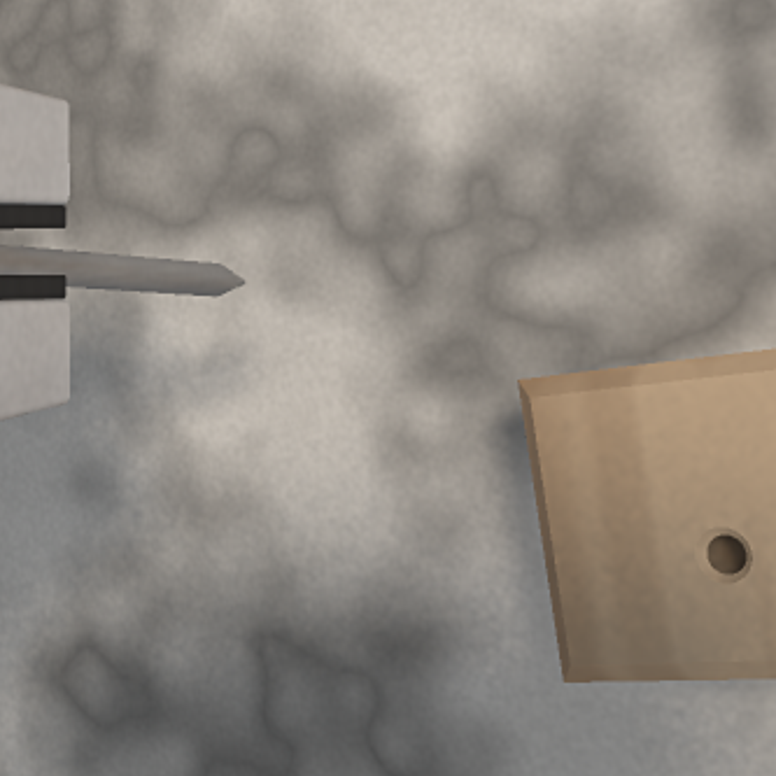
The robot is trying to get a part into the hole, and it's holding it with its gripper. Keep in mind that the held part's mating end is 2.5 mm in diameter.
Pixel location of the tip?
[243, 282]

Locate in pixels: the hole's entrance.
[723, 555]

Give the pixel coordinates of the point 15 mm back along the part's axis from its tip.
[127, 273]

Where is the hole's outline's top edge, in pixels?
[720, 535]

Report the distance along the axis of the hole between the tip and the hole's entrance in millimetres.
14.6 mm

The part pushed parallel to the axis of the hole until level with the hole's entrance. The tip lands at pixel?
[341, 280]

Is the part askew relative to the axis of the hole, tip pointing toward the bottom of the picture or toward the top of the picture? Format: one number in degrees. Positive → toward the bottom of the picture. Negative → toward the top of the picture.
3

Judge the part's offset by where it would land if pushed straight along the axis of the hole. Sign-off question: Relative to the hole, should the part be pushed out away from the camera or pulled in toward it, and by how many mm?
In toward the camera, 26.8 mm

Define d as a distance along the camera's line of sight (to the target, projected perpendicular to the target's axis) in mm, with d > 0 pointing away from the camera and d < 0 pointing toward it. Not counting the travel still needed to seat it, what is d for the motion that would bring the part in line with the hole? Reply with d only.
-26.8
